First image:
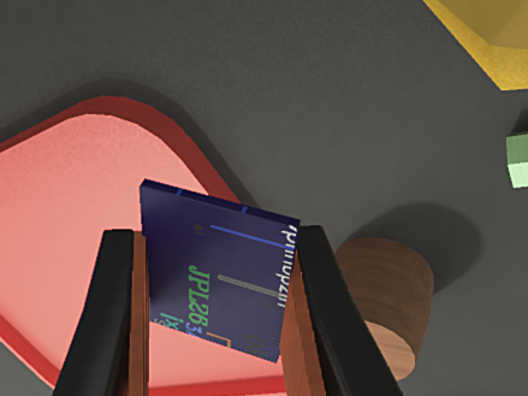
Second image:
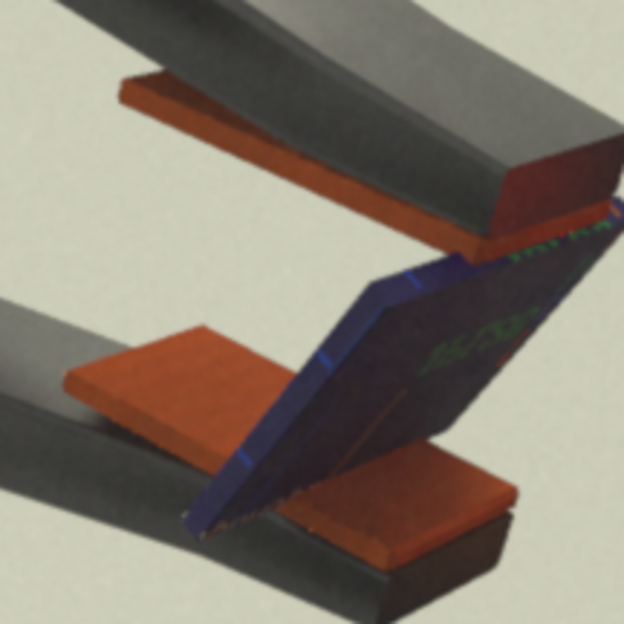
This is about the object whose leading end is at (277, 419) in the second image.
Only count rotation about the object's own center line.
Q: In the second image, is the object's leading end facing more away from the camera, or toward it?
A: Toward
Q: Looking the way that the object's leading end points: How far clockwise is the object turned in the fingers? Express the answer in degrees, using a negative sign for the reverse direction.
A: -23.7
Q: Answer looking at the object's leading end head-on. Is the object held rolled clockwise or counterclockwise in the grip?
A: Clockwise
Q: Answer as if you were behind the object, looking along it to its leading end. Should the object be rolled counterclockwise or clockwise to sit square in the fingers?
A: Clockwise
